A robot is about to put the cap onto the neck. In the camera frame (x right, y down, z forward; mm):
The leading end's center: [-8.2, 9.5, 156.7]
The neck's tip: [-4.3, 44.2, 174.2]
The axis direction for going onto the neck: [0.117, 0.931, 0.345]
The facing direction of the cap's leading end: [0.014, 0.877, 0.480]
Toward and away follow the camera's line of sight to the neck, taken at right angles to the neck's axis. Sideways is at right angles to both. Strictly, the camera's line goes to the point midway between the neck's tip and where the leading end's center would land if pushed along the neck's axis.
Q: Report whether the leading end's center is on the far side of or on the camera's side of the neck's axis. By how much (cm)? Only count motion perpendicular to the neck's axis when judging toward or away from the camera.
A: 0.45 cm to the camera's side

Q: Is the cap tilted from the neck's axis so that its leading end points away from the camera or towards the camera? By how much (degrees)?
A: 9.0 degrees away

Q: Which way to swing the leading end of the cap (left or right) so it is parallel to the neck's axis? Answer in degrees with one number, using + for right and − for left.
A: 4.9
